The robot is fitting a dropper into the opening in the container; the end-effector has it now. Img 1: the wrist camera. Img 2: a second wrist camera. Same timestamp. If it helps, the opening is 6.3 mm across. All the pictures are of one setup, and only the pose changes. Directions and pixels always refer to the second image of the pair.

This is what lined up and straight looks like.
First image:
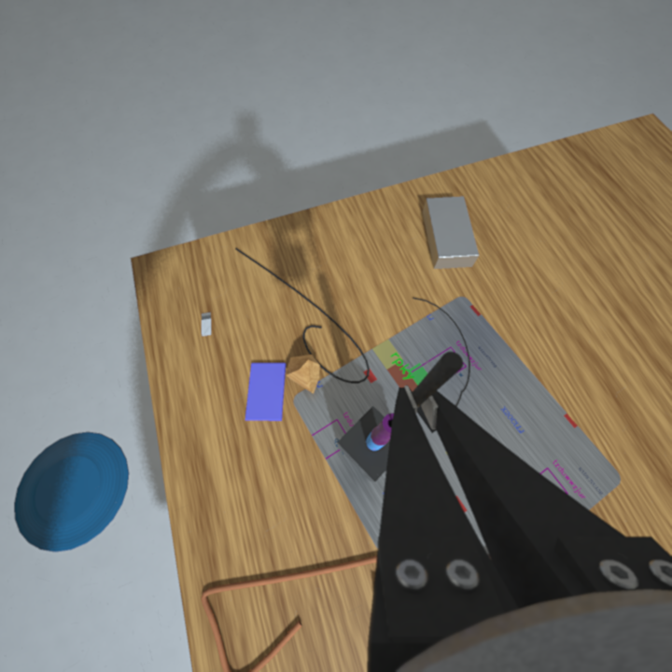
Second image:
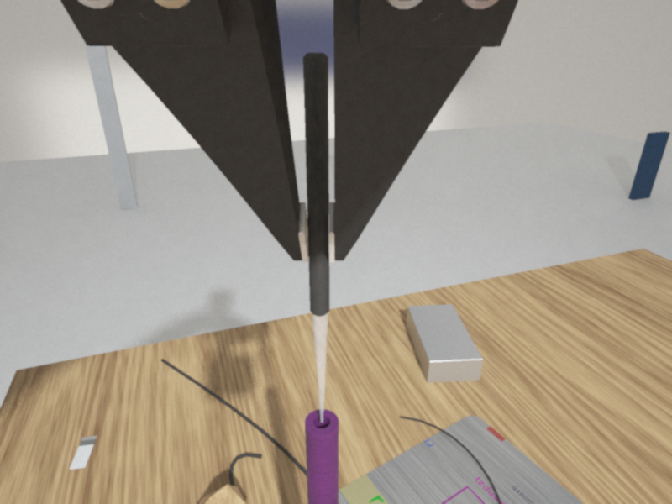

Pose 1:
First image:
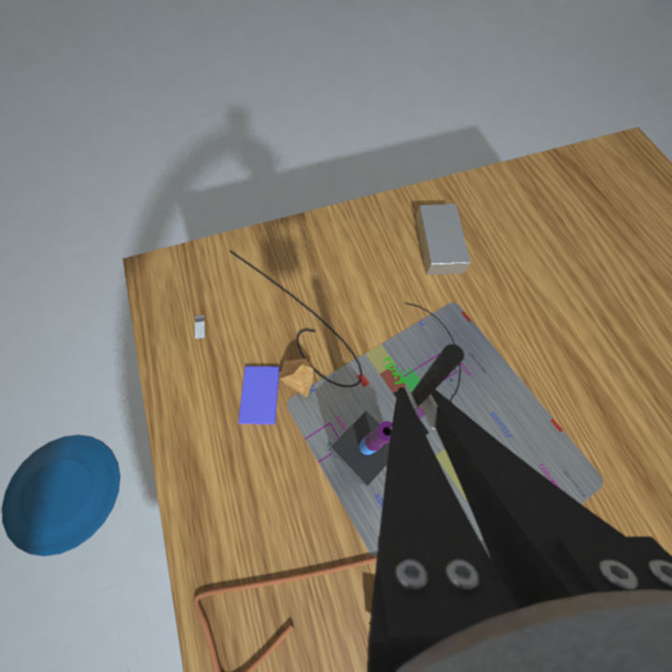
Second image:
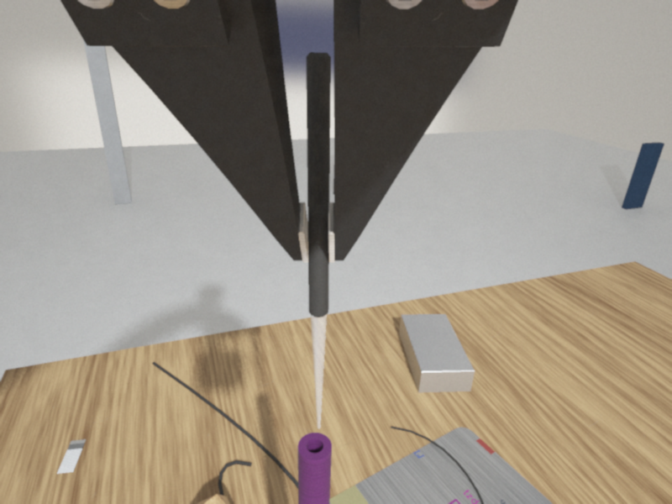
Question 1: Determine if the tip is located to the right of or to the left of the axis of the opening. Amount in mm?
Right, 1 mm
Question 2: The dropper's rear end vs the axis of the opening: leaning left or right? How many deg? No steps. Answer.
Left, 1°
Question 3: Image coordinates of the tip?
(318, 427)
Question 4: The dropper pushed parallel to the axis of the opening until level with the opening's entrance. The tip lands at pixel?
(318, 444)

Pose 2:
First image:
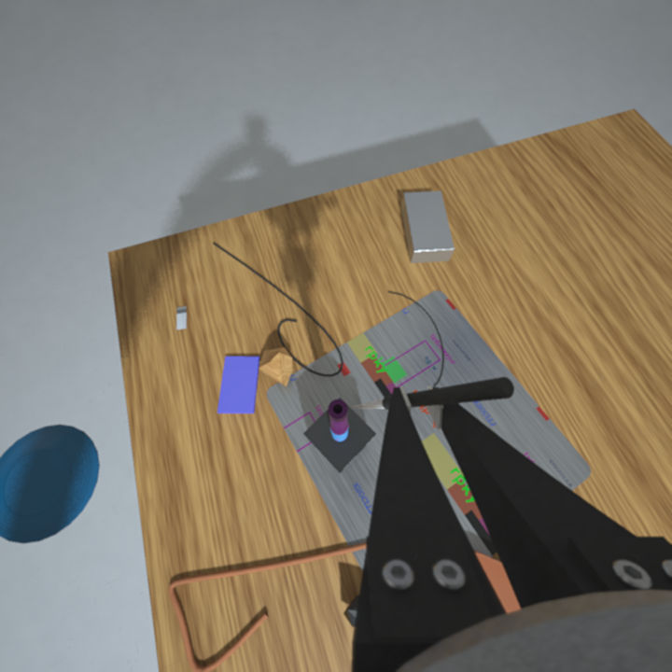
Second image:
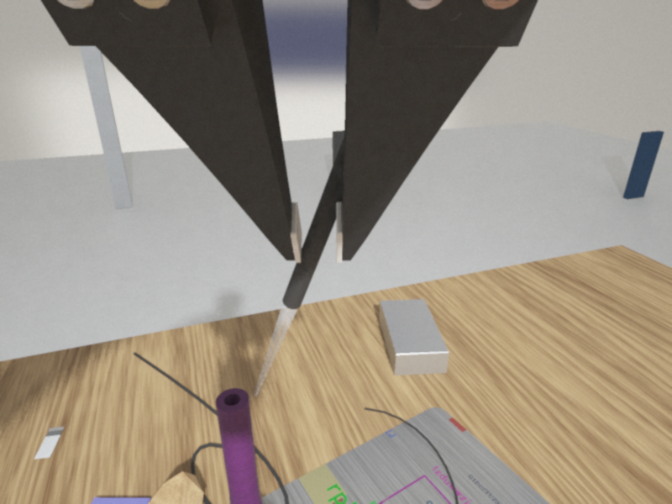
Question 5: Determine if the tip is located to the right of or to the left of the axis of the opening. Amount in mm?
Right, 9 mm
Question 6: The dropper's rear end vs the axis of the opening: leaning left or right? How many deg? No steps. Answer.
Right, 17°
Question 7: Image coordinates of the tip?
(255, 395)
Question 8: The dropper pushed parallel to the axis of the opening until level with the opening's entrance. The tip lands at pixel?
(255, 399)

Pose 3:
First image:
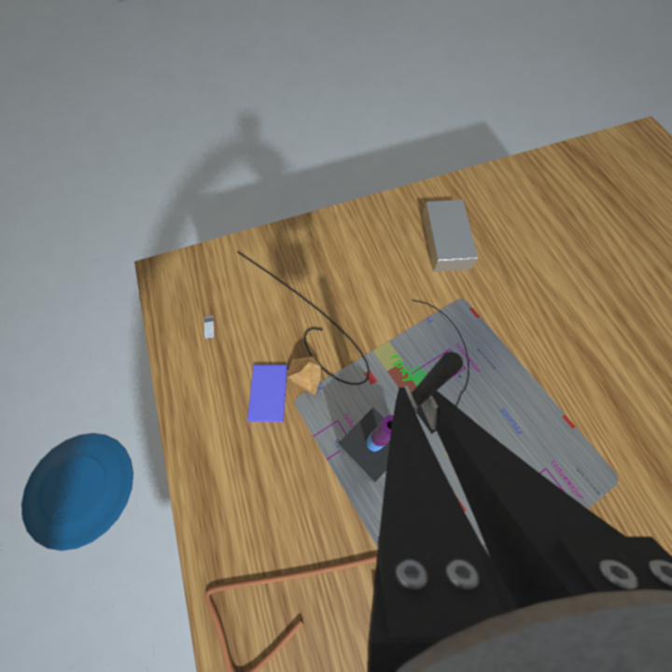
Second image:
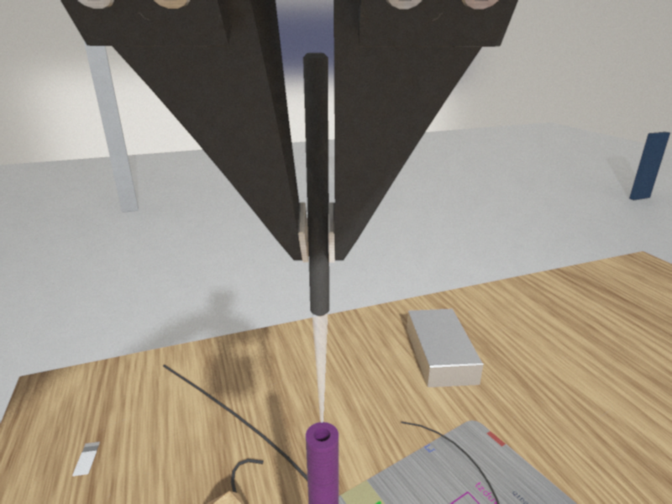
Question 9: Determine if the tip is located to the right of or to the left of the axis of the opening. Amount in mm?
0 mm
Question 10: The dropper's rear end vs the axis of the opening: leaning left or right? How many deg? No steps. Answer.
0°
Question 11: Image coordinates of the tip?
(321, 421)
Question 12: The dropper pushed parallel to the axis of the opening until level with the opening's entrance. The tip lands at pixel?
(322, 434)

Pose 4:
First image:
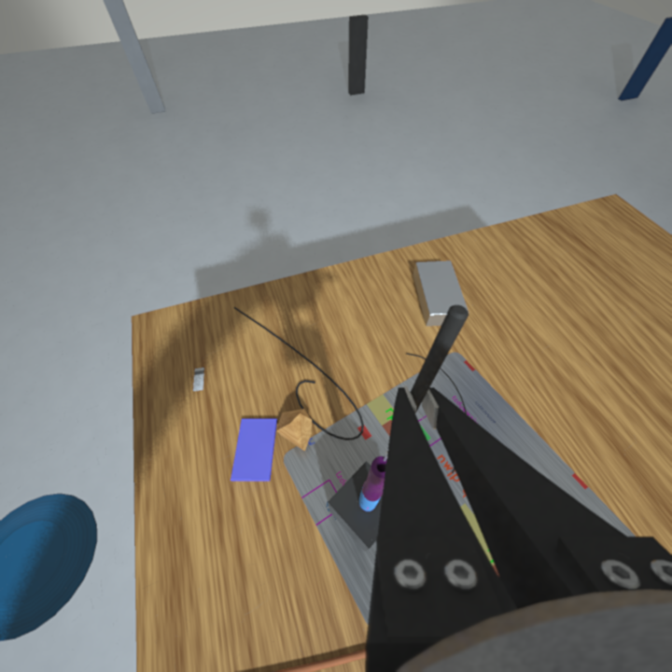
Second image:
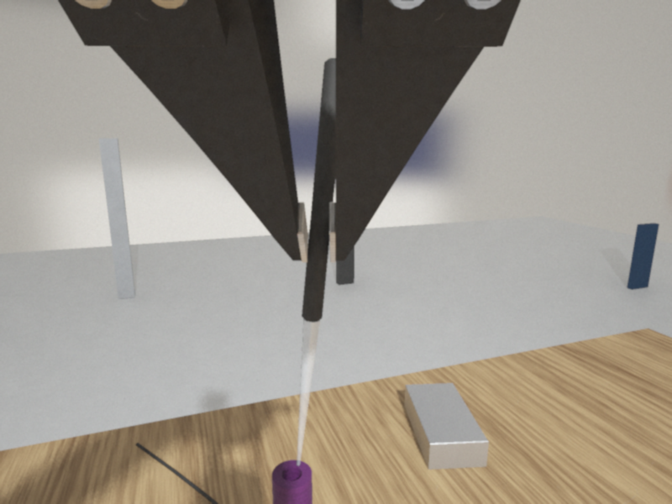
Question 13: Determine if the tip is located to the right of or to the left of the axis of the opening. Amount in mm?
Right, 2 mm
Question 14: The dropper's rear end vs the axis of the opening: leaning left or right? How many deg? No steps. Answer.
Right, 6°
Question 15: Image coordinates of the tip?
(298, 464)
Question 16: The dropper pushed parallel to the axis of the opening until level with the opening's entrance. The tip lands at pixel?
(298, 465)
